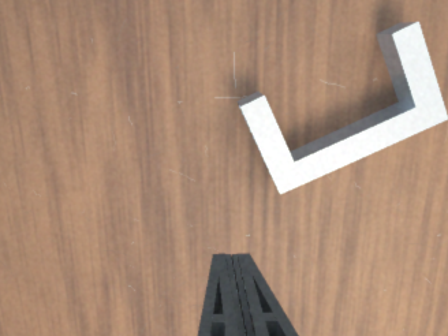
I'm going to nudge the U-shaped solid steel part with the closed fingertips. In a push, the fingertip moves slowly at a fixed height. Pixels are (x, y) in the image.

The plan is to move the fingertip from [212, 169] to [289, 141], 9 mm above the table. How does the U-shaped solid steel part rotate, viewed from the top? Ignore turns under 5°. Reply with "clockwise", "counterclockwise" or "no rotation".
no rotation
